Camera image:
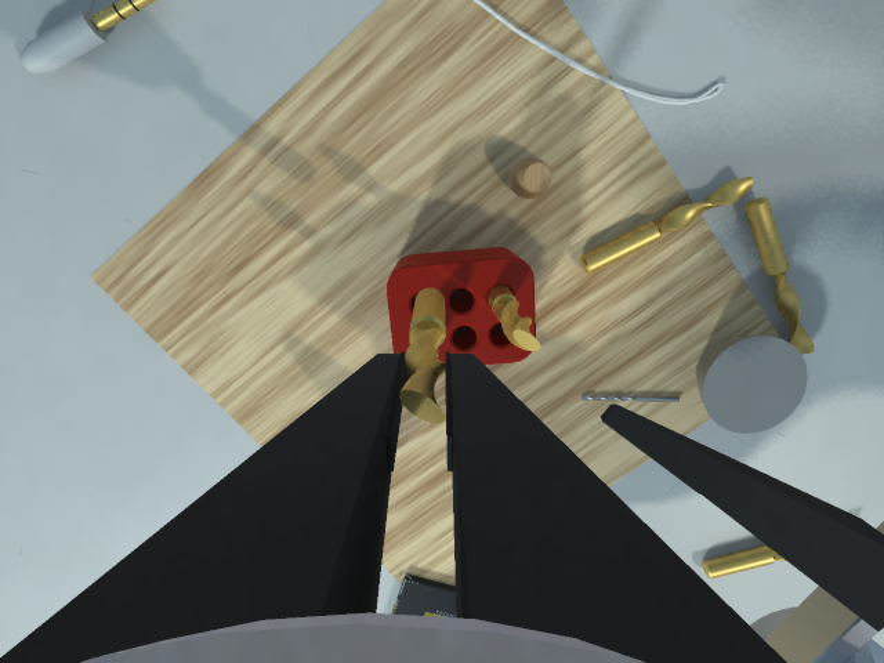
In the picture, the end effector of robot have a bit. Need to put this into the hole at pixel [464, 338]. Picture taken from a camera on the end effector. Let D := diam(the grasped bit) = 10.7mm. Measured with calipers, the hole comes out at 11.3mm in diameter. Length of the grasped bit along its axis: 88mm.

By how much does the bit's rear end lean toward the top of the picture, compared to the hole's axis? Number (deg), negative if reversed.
-2
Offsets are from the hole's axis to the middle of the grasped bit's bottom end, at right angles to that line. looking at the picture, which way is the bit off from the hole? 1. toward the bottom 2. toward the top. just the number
2
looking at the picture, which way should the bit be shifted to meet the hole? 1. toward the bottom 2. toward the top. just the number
1
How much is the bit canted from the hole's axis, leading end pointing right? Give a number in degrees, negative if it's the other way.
1
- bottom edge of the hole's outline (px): [464, 350]
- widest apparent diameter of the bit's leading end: 23 px
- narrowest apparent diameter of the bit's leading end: 23 px
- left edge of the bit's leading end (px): [418, 301]
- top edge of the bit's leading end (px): [430, 290]
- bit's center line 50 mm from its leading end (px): [426, 345]
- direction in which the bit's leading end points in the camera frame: [0.00, -0.30, 0.96]
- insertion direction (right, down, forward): [-0.02, -0.27, 0.96]
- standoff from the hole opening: 39 mm
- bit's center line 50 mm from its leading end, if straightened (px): [428, 340]
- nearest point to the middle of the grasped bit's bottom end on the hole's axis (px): [470, 367]
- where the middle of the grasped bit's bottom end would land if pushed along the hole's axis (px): [430, 282]
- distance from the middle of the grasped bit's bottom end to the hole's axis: 30 mm
